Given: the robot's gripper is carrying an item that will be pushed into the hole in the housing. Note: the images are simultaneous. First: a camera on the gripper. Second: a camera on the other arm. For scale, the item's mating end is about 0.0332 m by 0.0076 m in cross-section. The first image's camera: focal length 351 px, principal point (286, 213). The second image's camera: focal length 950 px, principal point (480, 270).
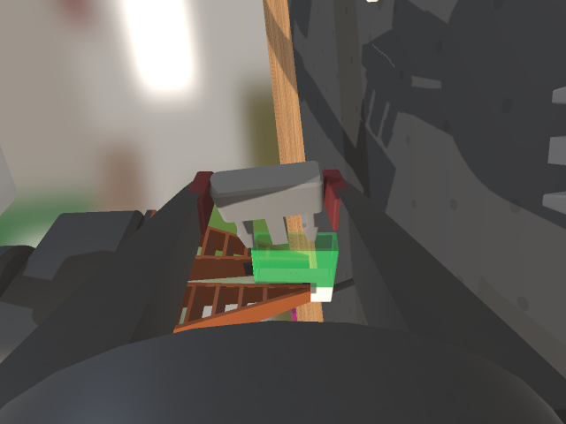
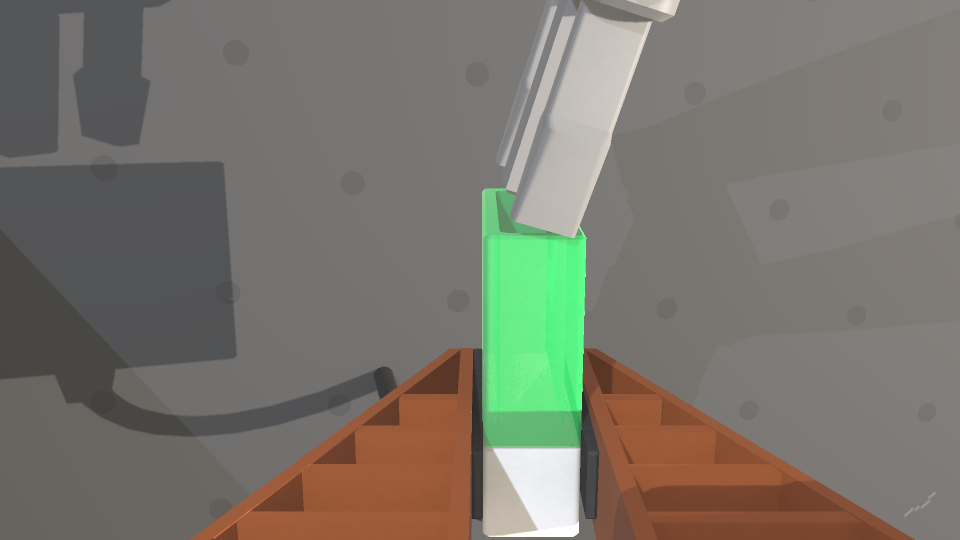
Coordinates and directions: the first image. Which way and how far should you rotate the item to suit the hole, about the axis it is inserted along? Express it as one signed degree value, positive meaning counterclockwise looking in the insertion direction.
-4°

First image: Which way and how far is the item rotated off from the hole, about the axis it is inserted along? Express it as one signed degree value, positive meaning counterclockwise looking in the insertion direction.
+4°

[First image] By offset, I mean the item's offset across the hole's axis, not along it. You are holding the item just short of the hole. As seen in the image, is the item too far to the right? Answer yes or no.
No

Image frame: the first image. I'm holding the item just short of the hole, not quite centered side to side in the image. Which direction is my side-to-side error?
Leftward.

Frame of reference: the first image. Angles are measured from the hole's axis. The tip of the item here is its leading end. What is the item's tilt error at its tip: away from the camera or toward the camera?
The tip is off by 17° away from the camera.

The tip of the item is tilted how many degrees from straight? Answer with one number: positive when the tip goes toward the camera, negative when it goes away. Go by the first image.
-17°

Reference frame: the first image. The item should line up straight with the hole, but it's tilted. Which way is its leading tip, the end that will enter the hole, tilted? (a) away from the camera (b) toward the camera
a

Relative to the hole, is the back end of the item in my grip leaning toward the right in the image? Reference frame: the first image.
No
